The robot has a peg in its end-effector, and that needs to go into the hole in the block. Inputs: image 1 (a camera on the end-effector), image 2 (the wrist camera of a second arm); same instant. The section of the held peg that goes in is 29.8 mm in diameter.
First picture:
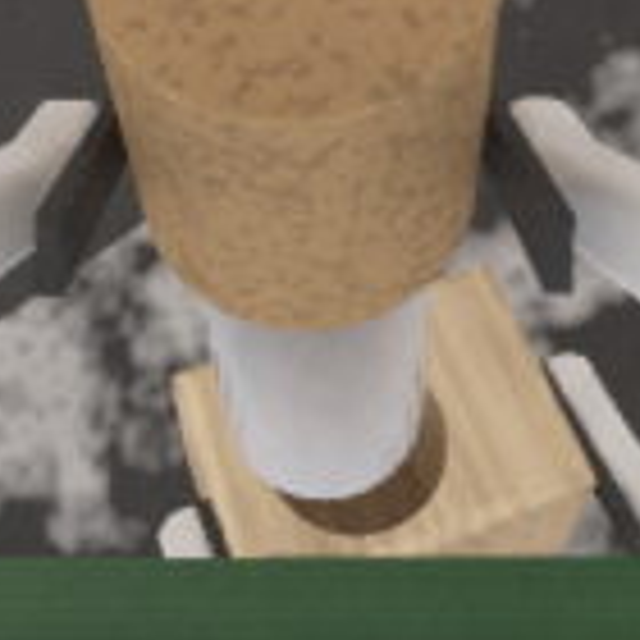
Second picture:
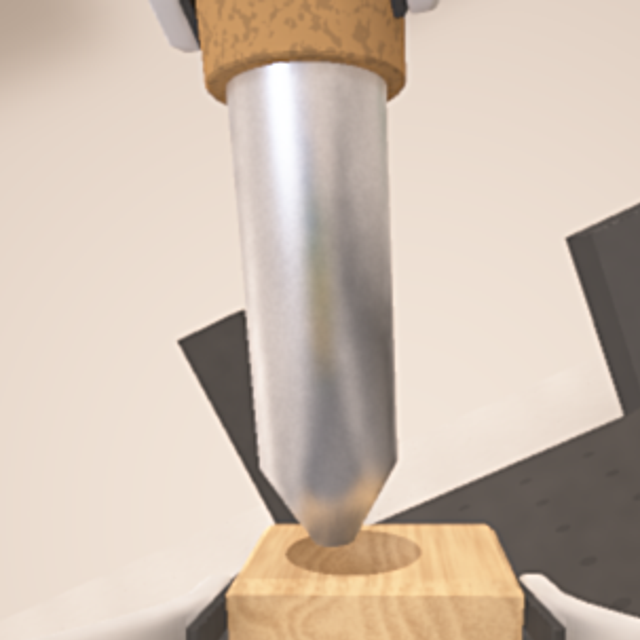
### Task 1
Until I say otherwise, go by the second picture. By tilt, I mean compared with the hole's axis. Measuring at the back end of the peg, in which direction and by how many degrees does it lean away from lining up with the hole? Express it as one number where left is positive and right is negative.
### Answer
+2.1°
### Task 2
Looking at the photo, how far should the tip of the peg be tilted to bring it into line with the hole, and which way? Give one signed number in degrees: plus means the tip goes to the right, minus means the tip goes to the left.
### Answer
-2.1°
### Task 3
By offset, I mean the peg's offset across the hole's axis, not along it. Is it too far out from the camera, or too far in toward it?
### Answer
Too far out from the camera, 1.8 mm.
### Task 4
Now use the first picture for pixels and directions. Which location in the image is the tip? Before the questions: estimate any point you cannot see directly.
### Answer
(326, 437)
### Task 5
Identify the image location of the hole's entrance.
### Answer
(354, 440)
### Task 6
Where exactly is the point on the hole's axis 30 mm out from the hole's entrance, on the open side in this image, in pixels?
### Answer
(360, 370)
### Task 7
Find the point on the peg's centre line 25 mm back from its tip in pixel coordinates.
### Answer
(322, 381)
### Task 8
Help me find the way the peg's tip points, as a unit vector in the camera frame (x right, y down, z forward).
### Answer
[0.03, 0.59, 0.81]
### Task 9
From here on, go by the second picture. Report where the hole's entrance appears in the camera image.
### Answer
(353, 550)
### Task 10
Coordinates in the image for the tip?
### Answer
(334, 540)
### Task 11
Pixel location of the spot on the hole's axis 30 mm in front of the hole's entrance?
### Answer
(351, 416)
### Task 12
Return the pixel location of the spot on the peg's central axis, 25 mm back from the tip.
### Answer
(327, 429)
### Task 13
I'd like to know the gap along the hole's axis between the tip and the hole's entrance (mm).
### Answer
2.0
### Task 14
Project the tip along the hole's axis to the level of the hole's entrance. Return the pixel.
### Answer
(334, 548)
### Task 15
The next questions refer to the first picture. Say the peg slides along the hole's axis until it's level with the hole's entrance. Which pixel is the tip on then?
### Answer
(326, 442)
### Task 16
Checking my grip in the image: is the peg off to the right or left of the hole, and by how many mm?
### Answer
Left, 4.6 mm
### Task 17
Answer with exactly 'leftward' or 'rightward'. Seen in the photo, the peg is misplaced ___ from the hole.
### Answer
leftward
